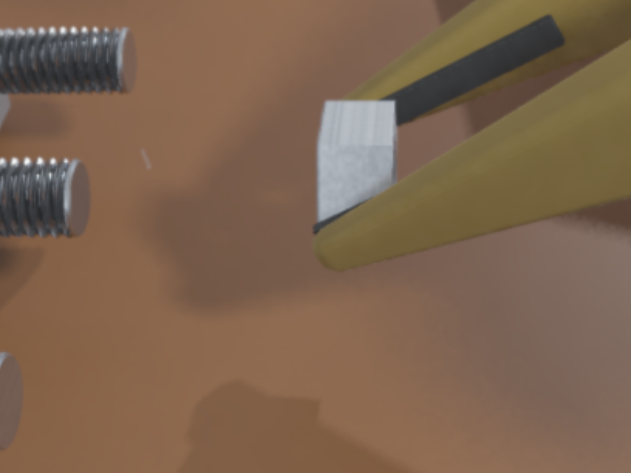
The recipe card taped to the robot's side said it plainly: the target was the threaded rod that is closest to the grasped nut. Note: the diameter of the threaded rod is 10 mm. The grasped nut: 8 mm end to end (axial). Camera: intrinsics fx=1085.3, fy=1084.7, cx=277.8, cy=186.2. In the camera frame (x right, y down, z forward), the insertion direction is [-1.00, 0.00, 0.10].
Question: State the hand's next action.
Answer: Tilt the grasped nut's rear end 3° away from the camera, pivoting on its leading end. Shift the grasped nut 2.6 mm down in the image. Then slide it straight on.
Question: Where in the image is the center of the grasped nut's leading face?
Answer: (323, 177)
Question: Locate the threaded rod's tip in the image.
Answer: (80, 198)
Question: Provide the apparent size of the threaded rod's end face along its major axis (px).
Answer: 77 px
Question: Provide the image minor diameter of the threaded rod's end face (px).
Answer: 21 px
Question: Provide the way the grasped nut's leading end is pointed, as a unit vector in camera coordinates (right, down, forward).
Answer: [-0.99, -0.01, 0.14]
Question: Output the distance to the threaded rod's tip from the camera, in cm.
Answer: 13.6 cm
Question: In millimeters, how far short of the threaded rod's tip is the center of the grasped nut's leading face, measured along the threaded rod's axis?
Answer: 30.0 mm
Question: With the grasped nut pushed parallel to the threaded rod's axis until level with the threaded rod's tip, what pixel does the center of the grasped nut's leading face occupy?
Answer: (81, 177)
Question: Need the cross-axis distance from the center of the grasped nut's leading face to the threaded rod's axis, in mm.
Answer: 2.6 mm
